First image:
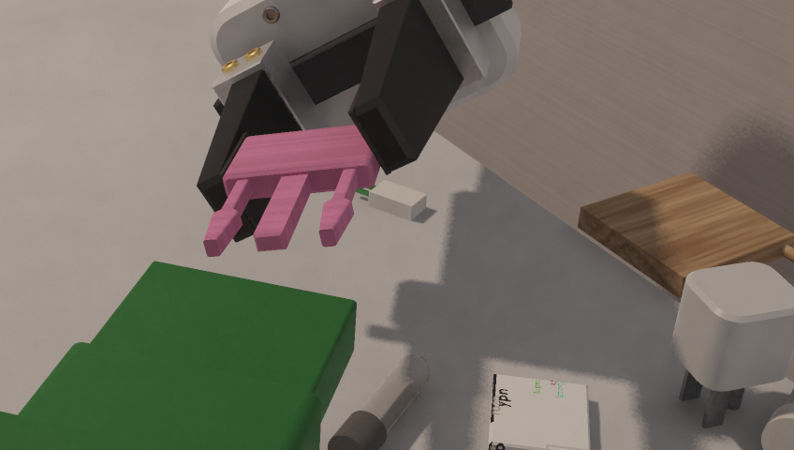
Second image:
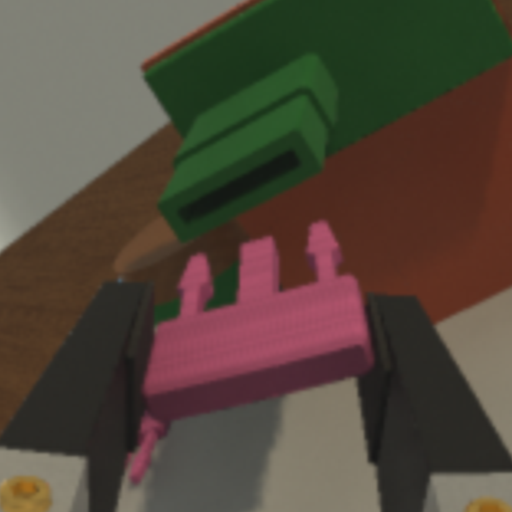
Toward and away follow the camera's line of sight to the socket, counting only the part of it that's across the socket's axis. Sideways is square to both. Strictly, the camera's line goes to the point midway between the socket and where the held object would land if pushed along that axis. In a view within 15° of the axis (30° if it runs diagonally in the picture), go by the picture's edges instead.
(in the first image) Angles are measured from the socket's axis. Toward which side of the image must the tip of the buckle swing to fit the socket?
Left

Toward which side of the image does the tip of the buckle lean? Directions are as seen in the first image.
Right

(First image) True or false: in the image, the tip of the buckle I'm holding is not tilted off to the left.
True

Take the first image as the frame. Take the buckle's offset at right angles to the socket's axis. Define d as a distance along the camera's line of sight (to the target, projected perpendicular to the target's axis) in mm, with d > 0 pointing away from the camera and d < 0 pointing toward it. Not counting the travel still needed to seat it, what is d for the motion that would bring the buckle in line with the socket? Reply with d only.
-7.4

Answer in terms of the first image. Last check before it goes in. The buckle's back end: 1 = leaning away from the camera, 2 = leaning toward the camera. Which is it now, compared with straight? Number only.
1

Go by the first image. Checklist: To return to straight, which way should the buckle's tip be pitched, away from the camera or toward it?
The tip should be pitched 4° away from the camera.

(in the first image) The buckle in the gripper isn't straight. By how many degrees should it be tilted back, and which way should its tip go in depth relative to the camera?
4°, tip away from the camera

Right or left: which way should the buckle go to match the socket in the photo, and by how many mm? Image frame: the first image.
Right, 3.8 mm

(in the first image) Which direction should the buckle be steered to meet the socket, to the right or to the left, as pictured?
It should be steered to the right.

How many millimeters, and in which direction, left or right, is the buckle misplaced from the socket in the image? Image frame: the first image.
3.8 mm, left
